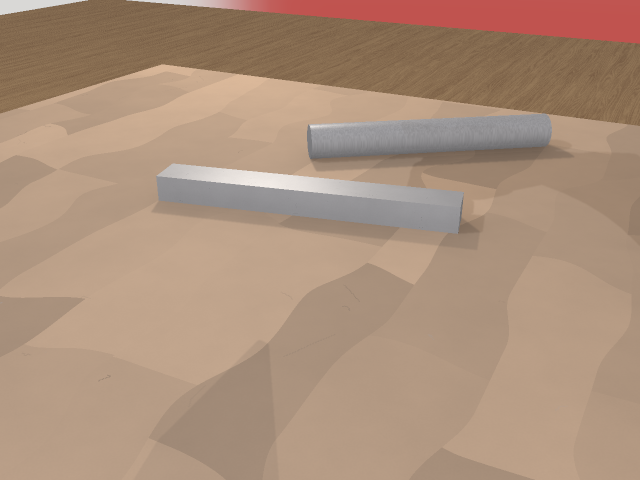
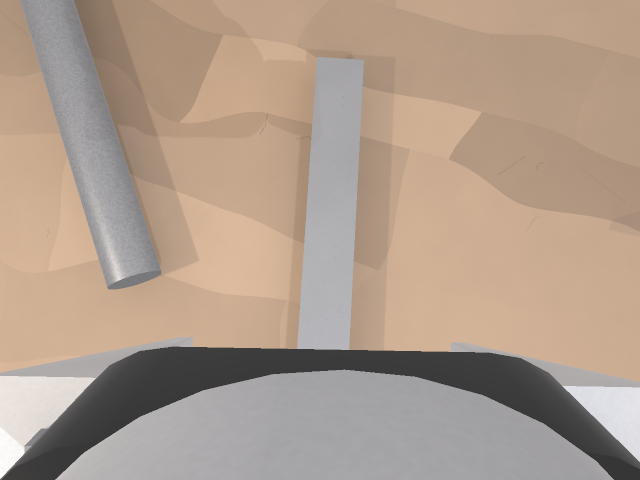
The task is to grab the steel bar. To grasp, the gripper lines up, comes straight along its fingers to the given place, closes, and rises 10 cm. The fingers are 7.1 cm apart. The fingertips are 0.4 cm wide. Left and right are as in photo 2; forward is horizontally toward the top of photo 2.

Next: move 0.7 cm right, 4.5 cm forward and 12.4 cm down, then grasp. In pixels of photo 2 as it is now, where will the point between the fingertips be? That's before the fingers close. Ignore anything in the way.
(331, 248)

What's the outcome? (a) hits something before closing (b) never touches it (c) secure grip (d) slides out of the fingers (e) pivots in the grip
b

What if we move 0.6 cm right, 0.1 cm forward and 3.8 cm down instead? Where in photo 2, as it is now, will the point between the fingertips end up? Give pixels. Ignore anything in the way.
(337, 336)

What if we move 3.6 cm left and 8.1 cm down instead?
(236, 337)

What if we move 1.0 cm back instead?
(322, 383)

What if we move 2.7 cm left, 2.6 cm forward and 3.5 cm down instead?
(242, 266)

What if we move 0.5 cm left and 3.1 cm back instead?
(304, 466)

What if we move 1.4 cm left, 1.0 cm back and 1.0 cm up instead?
(265, 386)
